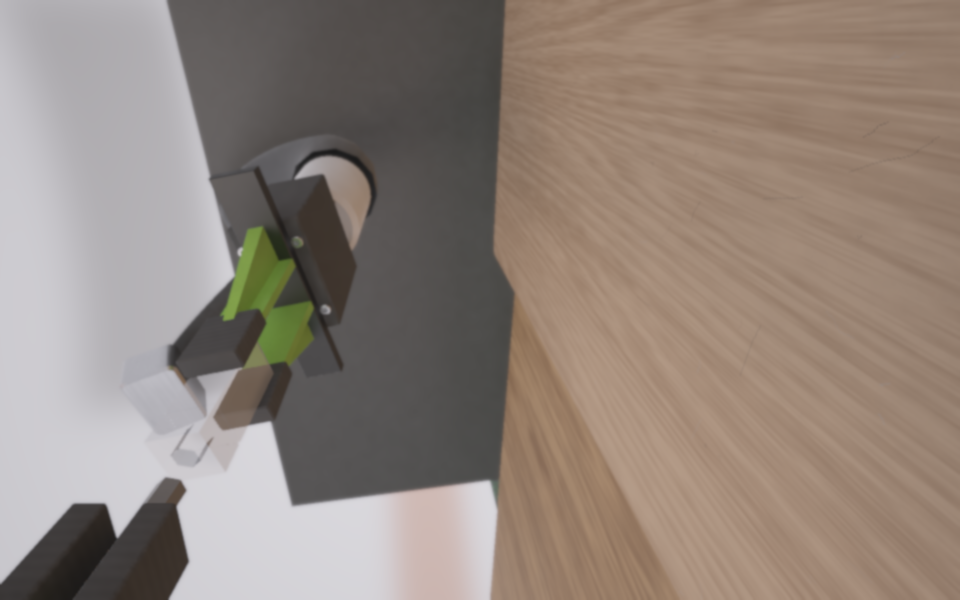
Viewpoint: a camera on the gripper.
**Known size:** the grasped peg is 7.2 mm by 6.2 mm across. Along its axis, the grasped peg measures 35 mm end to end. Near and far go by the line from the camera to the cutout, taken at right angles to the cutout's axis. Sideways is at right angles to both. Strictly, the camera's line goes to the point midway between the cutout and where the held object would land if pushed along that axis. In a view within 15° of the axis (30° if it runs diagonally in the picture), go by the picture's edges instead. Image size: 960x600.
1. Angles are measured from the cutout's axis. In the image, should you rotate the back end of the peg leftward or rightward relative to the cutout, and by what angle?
Rightward, 4°

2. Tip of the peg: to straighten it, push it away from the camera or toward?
Toward

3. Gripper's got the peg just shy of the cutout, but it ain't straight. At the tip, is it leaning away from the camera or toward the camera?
Away

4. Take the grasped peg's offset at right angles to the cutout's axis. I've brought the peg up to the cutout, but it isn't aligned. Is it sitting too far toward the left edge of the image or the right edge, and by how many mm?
The right edge, 1 mm
